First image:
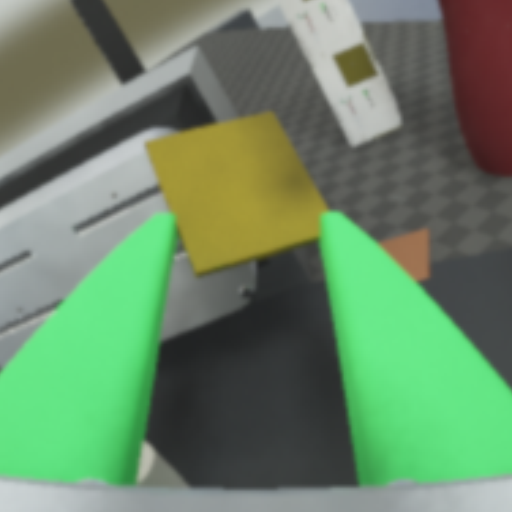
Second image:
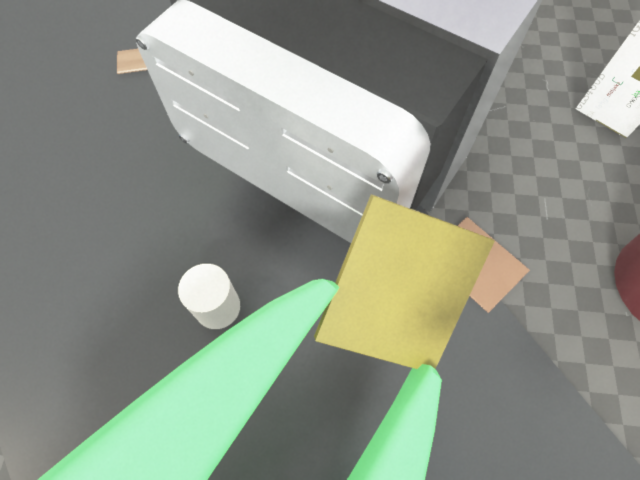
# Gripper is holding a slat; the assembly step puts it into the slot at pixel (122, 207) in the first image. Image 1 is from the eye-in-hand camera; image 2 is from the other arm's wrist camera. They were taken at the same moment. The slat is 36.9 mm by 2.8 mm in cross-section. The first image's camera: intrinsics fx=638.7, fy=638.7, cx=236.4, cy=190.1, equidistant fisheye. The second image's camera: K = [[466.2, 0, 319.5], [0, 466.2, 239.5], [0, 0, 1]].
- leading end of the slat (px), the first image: [209, 128]
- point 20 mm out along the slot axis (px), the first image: [110, 241]
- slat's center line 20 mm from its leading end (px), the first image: [236, 183]
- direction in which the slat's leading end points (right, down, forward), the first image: [-0.36, -0.76, 0.54]
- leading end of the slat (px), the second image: [434, 217]
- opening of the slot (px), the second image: [330, 158]
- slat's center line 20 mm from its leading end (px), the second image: [405, 285]
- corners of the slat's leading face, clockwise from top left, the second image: [370, 193], [489, 238], [495, 240], [373, 195]
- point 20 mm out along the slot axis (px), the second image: [293, 204]
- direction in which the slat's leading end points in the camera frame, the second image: [0.35, -0.92, -0.19]
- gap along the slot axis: 7 mm
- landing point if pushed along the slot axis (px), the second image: [447, 197]
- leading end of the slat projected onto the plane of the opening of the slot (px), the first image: [211, 119]
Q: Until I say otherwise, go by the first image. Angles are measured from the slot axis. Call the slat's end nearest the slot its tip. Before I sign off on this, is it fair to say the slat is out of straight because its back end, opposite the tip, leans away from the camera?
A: Yes
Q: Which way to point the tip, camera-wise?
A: Away from the camera.
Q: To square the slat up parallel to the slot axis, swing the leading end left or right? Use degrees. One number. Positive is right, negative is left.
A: +29
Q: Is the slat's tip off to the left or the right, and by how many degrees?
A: The left, 29°
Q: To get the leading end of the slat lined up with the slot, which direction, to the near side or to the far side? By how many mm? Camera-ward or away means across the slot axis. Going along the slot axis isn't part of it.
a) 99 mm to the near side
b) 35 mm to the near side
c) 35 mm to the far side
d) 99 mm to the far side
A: c
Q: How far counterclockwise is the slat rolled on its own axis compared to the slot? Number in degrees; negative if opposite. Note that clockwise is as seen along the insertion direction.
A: -28
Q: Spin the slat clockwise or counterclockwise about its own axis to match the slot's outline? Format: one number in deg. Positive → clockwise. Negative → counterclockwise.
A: -28
